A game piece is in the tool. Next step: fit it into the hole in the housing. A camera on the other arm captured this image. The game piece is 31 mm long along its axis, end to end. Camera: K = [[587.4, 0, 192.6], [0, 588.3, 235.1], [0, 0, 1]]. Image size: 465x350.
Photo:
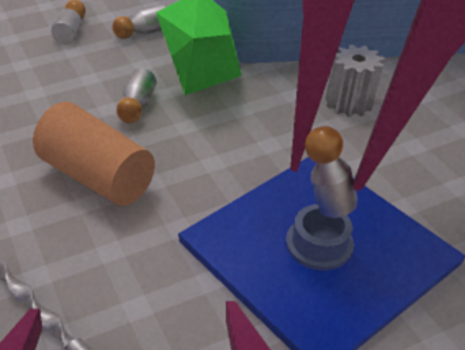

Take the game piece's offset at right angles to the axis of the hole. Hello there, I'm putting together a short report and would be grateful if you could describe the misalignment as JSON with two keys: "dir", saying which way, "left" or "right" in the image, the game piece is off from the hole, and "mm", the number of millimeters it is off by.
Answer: {"dir": "right", "mm": 3.4}

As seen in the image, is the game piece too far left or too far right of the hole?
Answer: Too far right

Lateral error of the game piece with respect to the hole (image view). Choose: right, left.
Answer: Right

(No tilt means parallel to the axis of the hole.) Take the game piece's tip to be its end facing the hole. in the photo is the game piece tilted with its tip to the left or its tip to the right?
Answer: right
